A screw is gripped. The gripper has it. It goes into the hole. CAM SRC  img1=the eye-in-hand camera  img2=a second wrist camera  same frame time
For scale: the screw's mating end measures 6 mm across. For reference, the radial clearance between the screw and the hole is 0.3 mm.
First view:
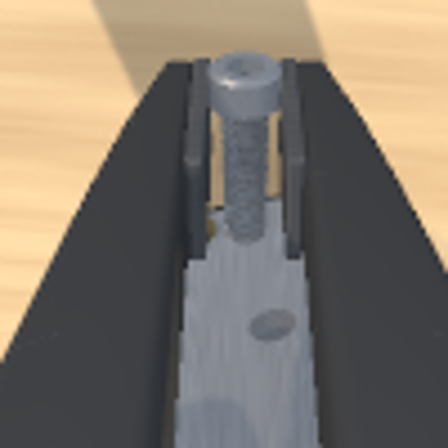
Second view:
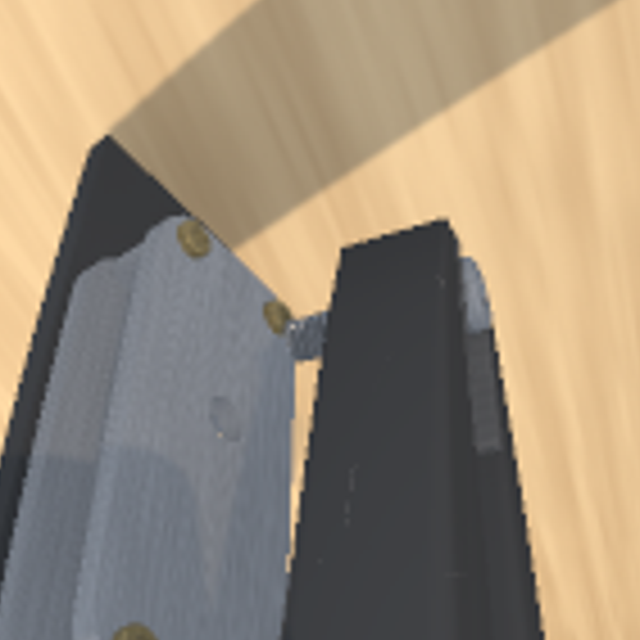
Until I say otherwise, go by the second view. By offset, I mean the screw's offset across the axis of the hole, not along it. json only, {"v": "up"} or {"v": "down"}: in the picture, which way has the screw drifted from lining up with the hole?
{"v": "up"}
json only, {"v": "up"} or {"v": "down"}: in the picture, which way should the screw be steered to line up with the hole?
{"v": "down"}
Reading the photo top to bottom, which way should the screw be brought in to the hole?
Toward the bottom
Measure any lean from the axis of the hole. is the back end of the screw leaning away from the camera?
yes
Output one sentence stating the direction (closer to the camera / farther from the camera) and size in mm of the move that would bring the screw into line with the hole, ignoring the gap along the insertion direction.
Move it 5 mm closer to the camera.
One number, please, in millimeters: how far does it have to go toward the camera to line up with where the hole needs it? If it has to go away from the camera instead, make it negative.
+5 mm
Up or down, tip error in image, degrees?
Up 11°
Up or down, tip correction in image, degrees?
Down 11°
